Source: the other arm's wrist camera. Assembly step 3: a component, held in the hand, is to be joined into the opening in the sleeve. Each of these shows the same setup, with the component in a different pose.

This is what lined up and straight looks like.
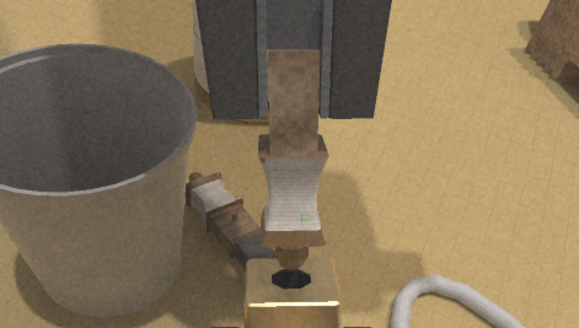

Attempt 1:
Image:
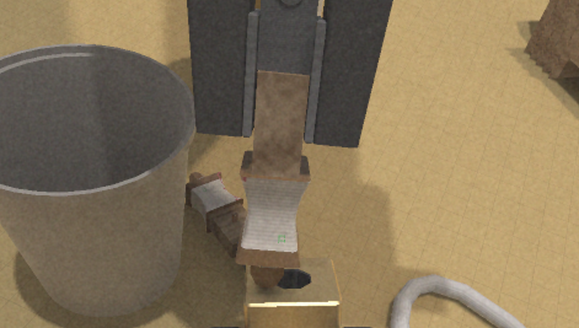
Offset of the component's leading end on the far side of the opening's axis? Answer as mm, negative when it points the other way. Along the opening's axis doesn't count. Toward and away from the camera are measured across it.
-1.8

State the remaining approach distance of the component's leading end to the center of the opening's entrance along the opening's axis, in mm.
0.3 mm

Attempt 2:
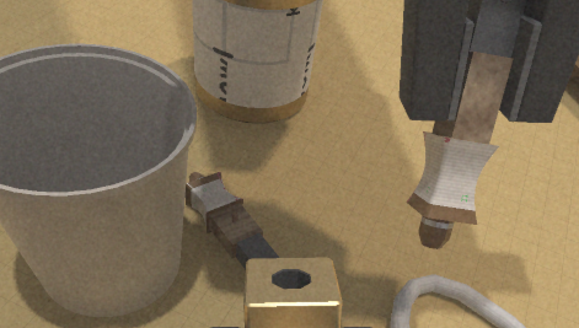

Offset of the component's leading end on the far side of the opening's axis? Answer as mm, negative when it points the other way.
16.9

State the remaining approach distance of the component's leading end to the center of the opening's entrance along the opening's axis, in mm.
0.6 mm

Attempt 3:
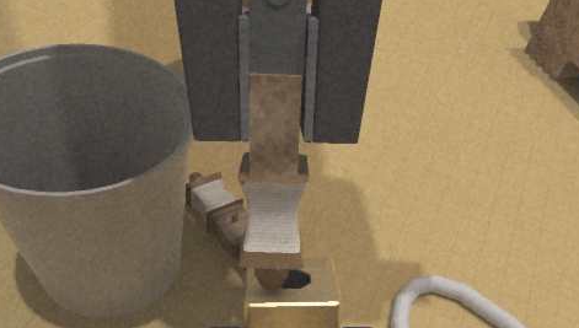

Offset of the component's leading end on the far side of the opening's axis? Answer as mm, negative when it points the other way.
-2.0

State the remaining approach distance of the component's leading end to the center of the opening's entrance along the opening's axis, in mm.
0.2 mm

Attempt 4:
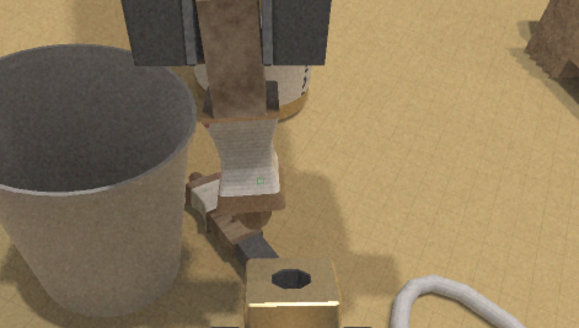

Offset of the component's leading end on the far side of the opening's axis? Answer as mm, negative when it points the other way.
-0.3

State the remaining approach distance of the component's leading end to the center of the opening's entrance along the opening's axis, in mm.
11.2 mm

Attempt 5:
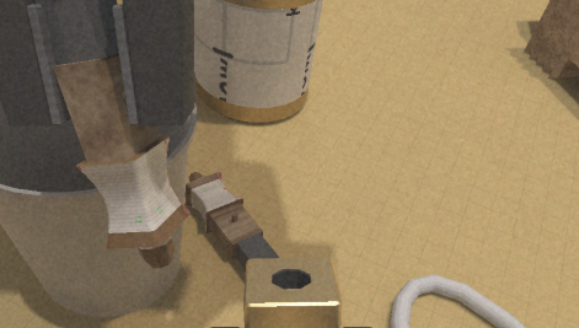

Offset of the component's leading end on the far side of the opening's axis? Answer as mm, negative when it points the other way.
6.2

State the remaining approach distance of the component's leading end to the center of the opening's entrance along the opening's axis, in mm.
1.6 mm

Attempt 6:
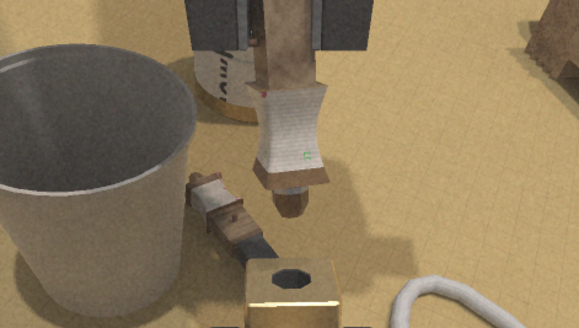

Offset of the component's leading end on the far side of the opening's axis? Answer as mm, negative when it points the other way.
2.1

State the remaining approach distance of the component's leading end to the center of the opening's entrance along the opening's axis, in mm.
11.7 mm

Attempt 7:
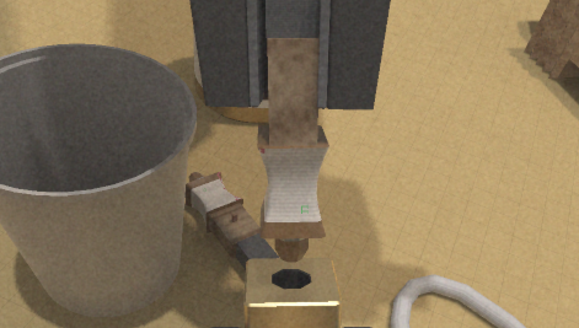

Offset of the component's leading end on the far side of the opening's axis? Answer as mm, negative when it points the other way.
-0.1

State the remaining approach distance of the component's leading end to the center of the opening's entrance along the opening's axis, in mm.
4.5 mm
